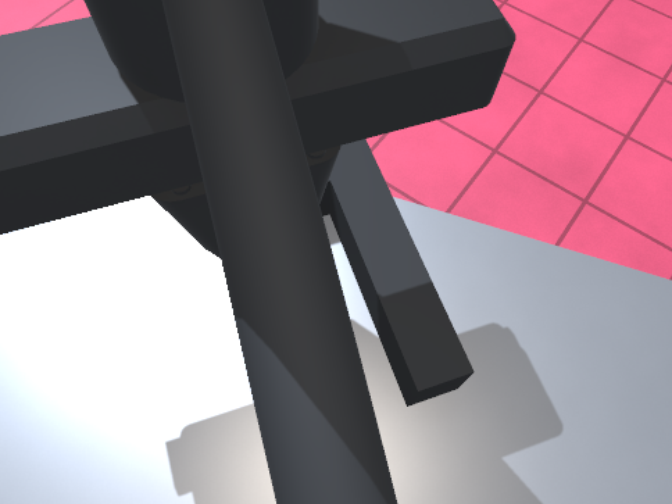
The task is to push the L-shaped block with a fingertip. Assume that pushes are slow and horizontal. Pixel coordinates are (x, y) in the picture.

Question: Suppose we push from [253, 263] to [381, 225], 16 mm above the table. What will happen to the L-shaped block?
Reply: It slides along with almost no turn.
